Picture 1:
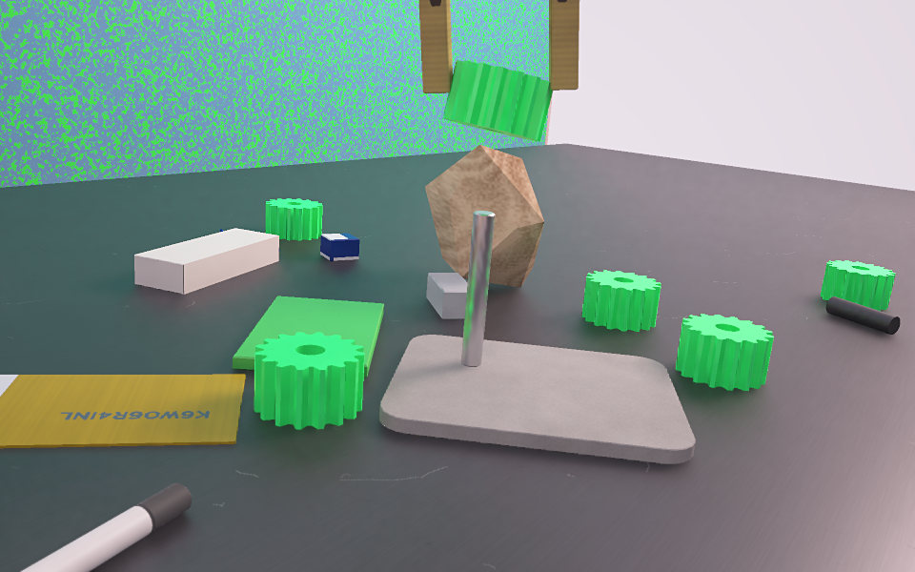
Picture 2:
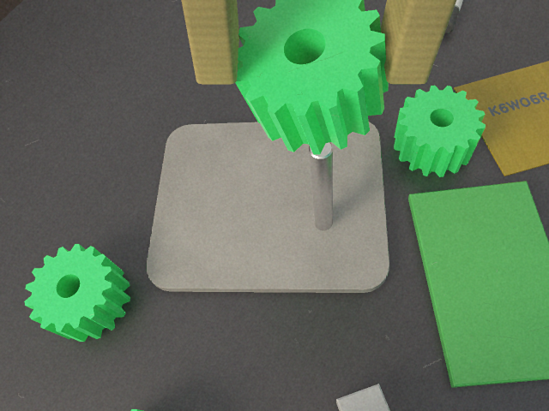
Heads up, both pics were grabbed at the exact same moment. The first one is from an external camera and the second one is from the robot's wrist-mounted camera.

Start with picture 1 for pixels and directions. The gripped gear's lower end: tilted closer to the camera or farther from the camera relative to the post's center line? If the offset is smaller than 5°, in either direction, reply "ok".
Closer

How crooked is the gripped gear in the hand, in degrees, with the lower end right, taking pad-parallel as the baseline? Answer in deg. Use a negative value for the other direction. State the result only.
-15

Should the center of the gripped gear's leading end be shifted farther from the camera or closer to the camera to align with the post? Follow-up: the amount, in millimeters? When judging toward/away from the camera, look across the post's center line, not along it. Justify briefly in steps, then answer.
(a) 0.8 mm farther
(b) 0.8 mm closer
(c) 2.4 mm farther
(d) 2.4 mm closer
Picture 1: lower end at (491, 130), post at (484, 212)
Picture 2: lower end at (319, 93), post at (320, 147)
Let g be the gap along the axis, d the offset away from picture 1's camera, and s the offset to the right in picture 1
s ≈ 0.0 mm
In picture 1 it looks 30.1 mm out along the axis: 0.98 g + 0.18 d = 30.1
In picture 2 it looks 14.7 mm out along the axis: 0.55 g - 0.83 d - 0.03 s = 14.7
Solving: g = 30.3 mm, d = 2.4 mm
Answer: d

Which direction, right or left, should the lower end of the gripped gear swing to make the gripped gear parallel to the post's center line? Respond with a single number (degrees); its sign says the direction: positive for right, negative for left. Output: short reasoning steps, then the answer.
Lower end at (491, 130)
20 mm back along its center line: (504, 75)
If it were straight, that would be at (496, 73)
The difference has a component of 8.4 px right
At about 2.78 px/mm, that's 8.4 / 2.78 = 3.0 mm
Its tail end leans asin(3.0 / 20) = 9° that way, so its lower end points left
Answer: 9
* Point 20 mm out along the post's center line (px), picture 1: (489, 158)
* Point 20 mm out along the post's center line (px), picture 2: (319, 110)
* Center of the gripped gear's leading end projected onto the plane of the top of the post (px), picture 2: (321, 153)
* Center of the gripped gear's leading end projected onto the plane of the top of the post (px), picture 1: (484, 211)
